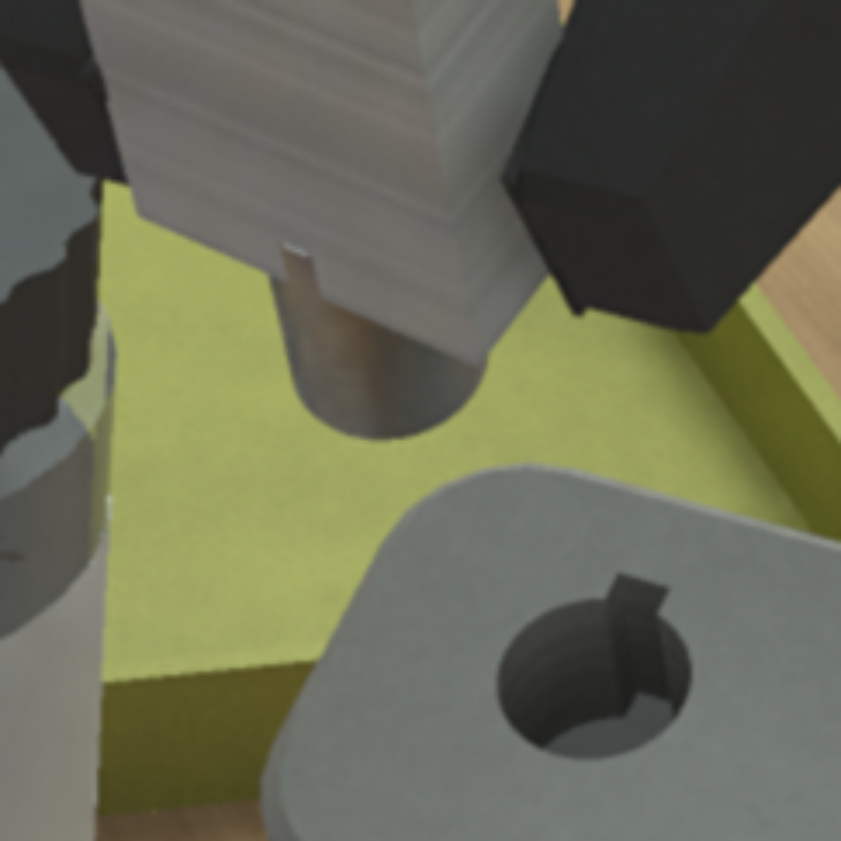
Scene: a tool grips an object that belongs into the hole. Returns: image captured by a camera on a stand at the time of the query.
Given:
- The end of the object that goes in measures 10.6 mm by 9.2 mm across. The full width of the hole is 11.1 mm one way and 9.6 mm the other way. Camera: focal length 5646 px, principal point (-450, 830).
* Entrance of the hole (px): (593, 678)
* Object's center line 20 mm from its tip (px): (334, 89)
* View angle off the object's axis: 37°
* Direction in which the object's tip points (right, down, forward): [0.24, 0.53, 0.81]
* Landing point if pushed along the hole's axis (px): (456, 676)
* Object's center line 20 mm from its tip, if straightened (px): (331, 87)
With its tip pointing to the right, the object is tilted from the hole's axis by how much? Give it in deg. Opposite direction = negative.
0
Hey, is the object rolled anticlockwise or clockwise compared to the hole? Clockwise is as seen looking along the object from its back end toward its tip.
Clockwise
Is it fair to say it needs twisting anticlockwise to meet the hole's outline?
Yes
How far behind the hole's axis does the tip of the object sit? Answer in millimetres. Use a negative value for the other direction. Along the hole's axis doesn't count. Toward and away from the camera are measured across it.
+1.7
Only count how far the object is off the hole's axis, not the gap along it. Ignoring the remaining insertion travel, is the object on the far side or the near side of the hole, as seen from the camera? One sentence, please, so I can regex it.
It is on the far side.
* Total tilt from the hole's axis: 0°
